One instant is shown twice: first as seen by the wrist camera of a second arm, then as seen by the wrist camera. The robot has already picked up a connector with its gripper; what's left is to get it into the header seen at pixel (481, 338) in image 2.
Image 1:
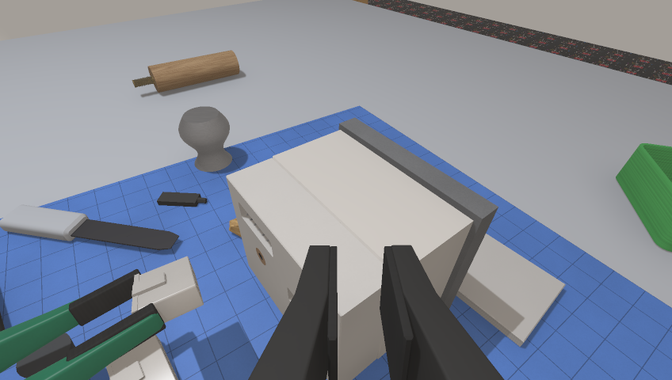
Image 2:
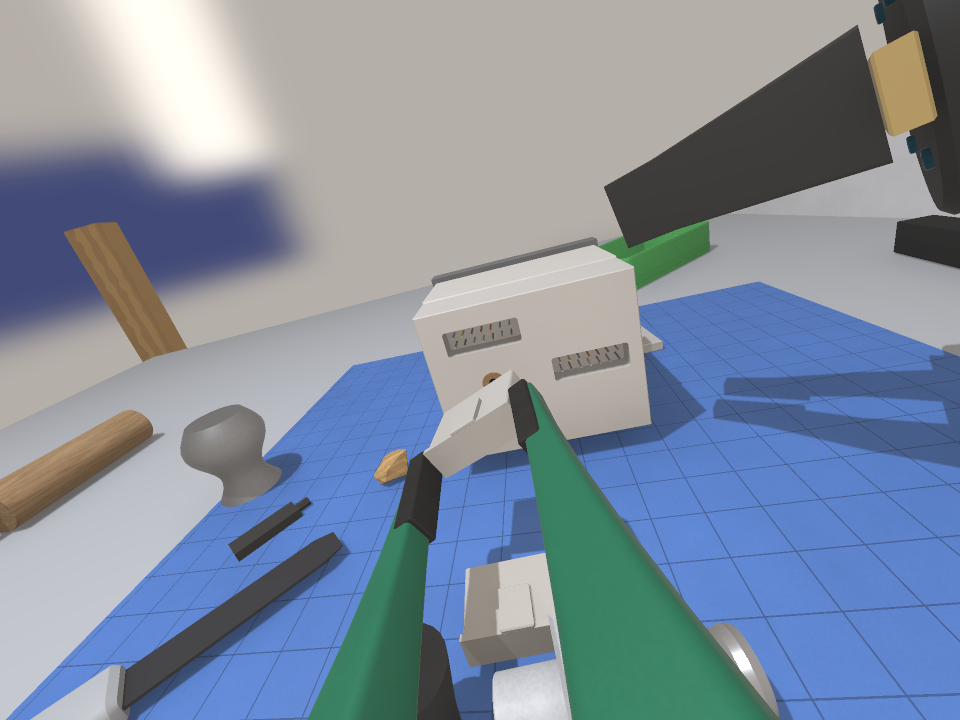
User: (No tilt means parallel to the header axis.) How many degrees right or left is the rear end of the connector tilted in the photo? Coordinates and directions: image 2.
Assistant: 6° left.
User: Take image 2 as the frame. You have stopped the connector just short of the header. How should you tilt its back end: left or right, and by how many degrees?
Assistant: Right, 6°
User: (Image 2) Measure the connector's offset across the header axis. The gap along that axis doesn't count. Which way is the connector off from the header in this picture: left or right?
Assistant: right
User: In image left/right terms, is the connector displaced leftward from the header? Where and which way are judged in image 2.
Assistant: No
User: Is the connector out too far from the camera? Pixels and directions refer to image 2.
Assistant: Yes
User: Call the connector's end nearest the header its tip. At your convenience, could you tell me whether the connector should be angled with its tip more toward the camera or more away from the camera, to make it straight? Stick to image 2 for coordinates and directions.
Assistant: Away
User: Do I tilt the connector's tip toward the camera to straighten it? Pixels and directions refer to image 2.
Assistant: No.
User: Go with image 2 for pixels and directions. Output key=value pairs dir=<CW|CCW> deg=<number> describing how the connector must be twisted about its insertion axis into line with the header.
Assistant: dir=CW deg=25
